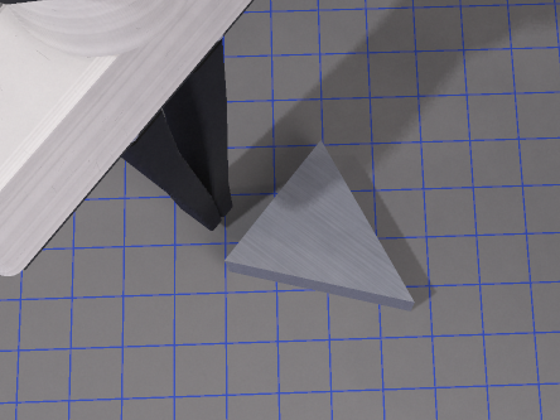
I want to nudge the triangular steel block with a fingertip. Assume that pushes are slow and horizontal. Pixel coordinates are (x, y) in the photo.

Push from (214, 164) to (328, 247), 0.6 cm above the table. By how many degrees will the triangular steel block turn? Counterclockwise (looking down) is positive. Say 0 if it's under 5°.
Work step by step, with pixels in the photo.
In the photo, it goes mostly right.
The center of mass is at (320, 239).
The push's line passes through the center of mass.
Pushing right, through the center of mass, slides it with almost no turn.
Answer: 0
